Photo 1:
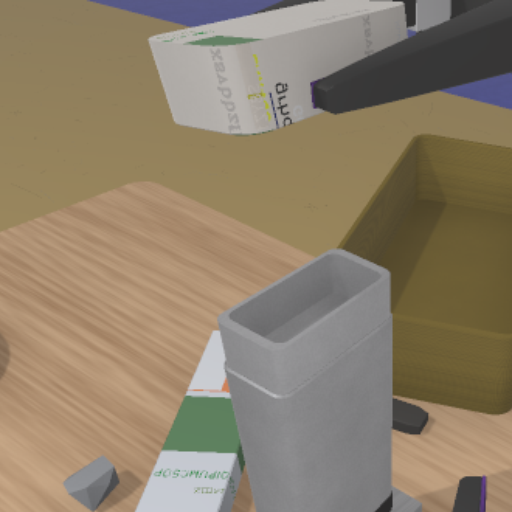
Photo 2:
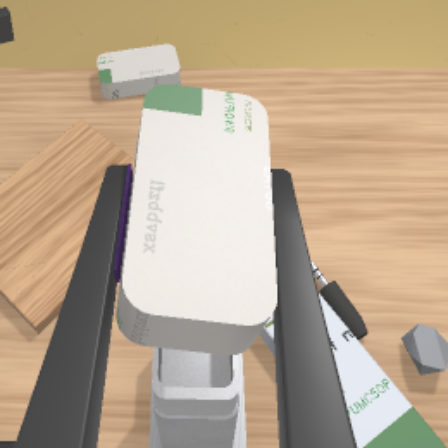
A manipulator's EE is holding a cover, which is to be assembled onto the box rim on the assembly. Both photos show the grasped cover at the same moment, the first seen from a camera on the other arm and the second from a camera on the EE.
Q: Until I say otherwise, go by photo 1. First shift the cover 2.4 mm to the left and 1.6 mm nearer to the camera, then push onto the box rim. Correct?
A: Not yet. Tilt the cover's back end 7.0° to the right and 7.2° nearer to the camera, pivoting on its leading end. Then make that move, and slide it straight on.
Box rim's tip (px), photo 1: (309, 294)
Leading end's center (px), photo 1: (301, 98)
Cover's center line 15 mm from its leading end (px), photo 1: (285, 20)
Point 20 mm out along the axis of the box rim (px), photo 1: (302, 227)
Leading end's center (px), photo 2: (191, 226)
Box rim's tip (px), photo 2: (195, 308)
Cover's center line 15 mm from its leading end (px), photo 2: (203, 188)
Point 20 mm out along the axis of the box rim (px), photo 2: (194, 276)
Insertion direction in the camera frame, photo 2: [0.04, 0.67, 0.75]
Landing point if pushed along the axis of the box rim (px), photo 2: (193, 318)
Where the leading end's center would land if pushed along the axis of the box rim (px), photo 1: (317, 290)
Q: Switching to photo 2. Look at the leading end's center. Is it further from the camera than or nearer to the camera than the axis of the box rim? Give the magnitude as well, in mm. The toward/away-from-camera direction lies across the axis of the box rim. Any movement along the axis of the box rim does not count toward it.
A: Nearer, 2.9 mm
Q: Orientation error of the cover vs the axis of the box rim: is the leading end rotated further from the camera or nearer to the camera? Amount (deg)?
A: Further, 0.3°
